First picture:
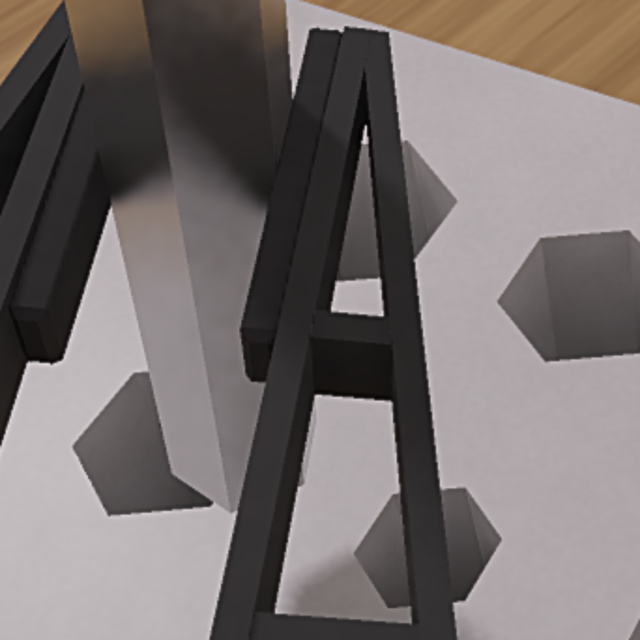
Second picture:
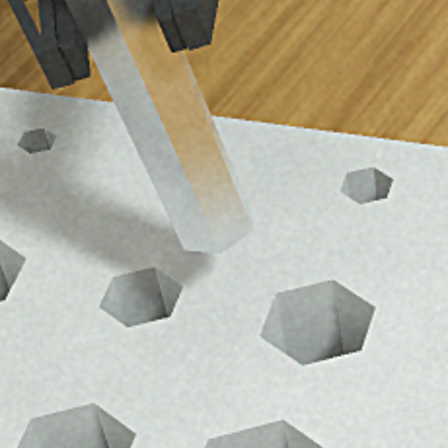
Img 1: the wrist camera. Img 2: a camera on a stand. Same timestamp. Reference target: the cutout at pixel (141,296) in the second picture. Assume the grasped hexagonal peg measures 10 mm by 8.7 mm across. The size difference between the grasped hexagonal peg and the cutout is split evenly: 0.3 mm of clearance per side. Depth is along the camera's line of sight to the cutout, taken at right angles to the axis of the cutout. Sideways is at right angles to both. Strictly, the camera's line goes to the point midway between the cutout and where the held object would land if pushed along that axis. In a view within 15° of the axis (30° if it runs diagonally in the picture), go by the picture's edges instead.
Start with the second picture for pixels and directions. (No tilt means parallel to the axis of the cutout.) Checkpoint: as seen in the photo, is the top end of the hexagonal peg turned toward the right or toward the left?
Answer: left

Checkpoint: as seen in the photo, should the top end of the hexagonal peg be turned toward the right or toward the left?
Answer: right

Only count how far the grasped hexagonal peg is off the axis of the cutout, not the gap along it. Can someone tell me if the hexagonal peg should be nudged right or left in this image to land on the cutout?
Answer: It should be nudged left.

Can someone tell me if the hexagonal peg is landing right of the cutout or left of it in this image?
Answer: It's landing right of it.

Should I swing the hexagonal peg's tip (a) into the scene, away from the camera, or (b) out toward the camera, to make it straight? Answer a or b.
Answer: a

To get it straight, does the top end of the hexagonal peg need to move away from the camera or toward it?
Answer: Toward

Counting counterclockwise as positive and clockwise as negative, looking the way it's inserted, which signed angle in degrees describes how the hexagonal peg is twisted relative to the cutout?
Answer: 24°
